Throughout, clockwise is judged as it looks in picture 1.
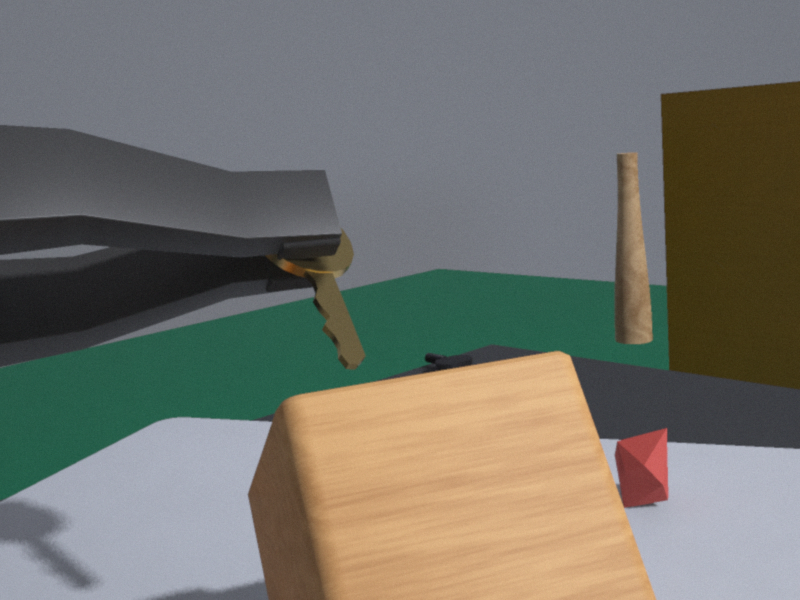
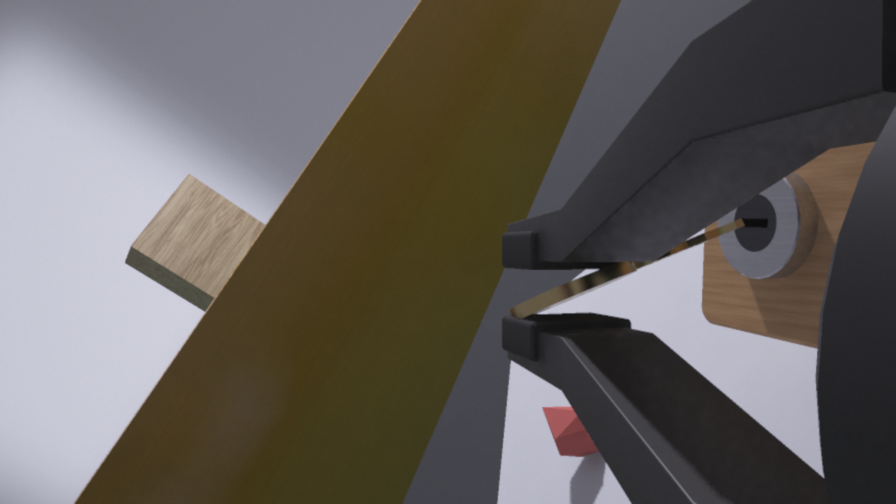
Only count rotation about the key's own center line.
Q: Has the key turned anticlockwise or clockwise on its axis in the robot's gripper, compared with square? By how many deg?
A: 15.0° clockwise
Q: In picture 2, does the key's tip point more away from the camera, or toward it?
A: Away
